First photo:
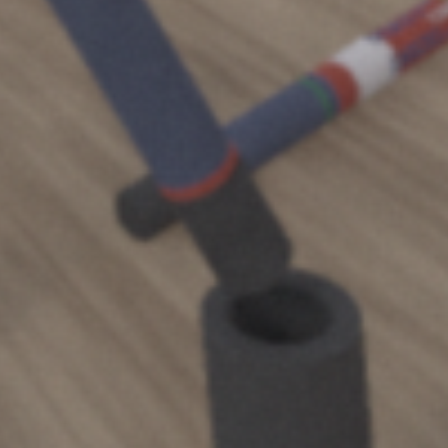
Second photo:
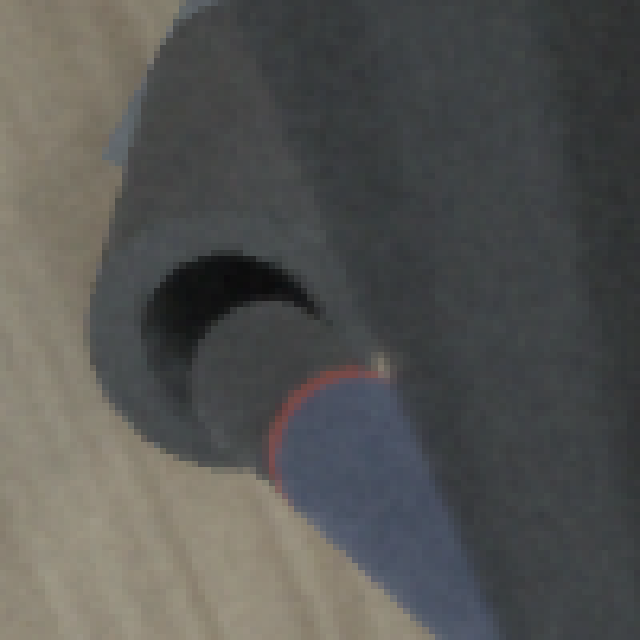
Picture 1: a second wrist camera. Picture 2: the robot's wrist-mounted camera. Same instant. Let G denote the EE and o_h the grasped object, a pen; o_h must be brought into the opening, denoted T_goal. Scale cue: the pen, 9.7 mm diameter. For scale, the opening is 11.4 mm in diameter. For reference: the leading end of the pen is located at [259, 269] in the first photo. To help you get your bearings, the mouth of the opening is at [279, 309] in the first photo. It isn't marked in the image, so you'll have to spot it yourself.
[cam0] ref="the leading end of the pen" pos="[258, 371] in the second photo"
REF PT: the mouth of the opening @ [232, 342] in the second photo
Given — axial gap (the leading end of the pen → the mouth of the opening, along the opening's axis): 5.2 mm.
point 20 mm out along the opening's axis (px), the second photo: [211, 466]
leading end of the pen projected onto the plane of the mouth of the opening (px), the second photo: [262, 341]
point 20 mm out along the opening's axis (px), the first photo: [263, 143]
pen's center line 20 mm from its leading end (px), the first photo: [172, 126]
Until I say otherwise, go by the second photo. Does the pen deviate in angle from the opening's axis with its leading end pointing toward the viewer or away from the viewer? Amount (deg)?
7 deg away
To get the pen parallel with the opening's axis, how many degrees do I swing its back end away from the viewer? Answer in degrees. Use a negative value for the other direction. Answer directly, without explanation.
7
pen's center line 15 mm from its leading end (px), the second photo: [350, 450]
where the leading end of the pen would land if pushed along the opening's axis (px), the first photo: [263, 311]
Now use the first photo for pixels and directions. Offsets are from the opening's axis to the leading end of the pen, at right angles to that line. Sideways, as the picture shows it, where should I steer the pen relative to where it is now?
Further right
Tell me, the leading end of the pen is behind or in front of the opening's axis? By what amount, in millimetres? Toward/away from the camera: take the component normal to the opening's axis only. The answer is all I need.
0 mm
